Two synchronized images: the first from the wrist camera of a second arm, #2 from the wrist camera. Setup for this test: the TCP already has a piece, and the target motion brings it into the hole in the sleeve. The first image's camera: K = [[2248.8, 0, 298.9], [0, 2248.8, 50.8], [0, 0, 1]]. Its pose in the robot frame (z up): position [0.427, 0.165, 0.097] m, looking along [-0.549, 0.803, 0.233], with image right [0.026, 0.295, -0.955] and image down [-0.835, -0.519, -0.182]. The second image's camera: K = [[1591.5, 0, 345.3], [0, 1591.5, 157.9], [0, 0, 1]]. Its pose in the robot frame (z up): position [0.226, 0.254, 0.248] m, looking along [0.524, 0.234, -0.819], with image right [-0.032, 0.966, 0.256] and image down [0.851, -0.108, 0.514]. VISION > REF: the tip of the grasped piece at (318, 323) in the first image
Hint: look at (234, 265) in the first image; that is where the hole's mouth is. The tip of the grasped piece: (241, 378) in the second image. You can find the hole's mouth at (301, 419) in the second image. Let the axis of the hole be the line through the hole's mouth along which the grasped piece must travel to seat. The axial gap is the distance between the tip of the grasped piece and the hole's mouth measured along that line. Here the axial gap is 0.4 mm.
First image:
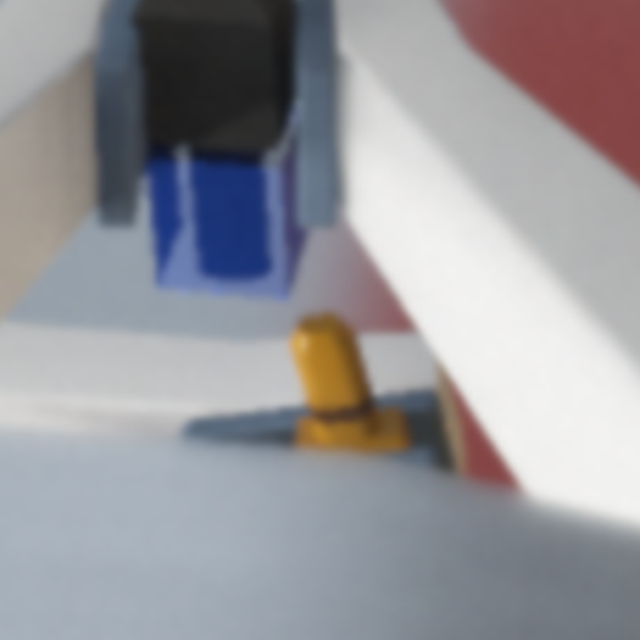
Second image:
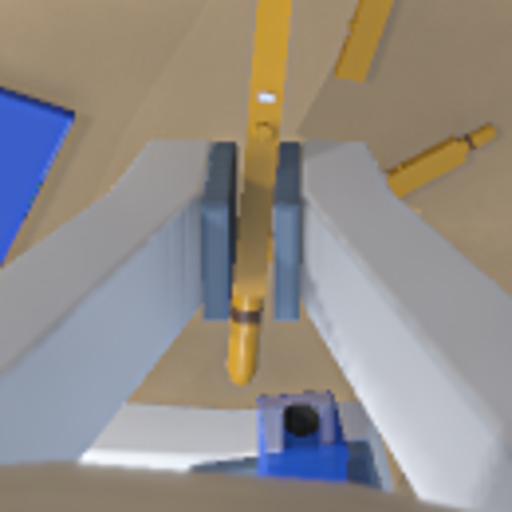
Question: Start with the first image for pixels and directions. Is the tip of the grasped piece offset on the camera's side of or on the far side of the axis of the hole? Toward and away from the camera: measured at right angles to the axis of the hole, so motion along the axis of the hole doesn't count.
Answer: Camera's side
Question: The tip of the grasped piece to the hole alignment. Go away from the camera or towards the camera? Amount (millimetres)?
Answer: 7 mm away
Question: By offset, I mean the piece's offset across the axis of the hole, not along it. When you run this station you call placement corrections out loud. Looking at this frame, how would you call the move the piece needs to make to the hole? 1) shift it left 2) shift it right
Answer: 1
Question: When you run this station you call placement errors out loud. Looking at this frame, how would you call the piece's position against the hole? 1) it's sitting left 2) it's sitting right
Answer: 2
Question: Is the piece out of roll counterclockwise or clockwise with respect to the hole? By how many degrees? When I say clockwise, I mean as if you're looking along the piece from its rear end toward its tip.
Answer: 8° clockwise
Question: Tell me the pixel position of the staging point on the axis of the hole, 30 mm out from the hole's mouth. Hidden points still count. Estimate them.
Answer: (258, 573)
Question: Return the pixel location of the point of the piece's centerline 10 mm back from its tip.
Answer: (347, 424)
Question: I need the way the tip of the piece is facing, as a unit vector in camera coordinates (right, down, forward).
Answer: [-0.21, -0.78, -0.59]
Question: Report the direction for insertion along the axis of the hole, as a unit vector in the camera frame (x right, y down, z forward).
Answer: [-0.05, -0.85, -0.53]
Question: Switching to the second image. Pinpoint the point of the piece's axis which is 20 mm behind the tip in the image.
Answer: (258, 187)
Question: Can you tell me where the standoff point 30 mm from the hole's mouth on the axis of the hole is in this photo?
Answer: (301, 138)
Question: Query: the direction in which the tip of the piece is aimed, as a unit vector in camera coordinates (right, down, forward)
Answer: [-0.10, 0.95, 0.31]
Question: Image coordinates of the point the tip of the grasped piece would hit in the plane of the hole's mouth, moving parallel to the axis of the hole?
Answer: (241, 381)
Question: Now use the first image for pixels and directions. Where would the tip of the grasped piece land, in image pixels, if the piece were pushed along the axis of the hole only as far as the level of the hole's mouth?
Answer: (317, 318)
